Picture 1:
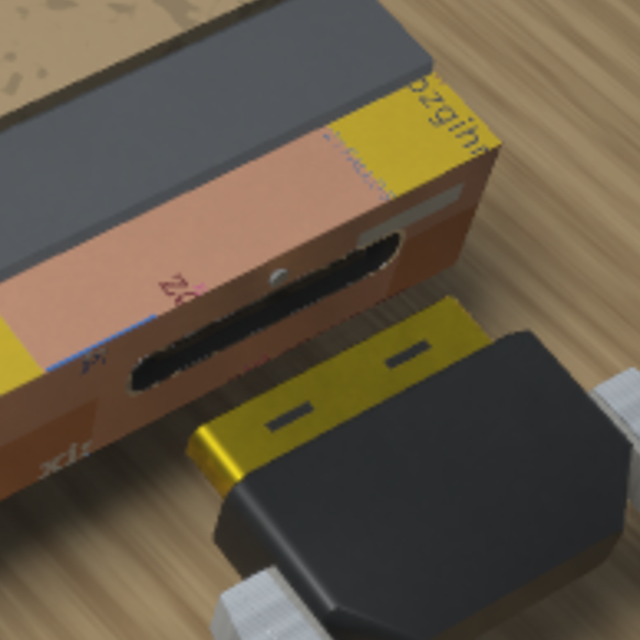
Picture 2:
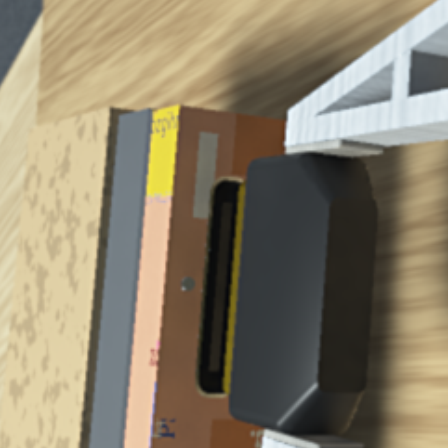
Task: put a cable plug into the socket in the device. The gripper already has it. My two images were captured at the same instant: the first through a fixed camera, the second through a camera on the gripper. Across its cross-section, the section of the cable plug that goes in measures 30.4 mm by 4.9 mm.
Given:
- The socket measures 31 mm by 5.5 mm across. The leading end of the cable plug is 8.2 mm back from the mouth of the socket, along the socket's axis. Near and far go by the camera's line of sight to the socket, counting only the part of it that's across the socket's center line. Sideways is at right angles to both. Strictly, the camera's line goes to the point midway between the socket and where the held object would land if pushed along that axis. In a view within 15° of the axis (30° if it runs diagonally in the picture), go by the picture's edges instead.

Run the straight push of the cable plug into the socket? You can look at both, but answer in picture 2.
Yes. It's lined up and straight, so push it straight in.
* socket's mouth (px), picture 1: (267, 311)
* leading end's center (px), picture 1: (321, 373)
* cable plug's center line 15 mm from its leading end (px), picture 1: (422, 494)
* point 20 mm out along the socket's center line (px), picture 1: (399, 468)
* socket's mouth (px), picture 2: (223, 286)
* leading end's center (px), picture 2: (247, 287)
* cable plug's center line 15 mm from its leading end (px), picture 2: (297, 291)
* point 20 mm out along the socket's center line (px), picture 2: (286, 291)
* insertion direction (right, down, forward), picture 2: [-0.51, 0.05, 0.86]
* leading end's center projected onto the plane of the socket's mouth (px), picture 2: (222, 285)
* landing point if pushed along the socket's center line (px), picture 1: (268, 310)
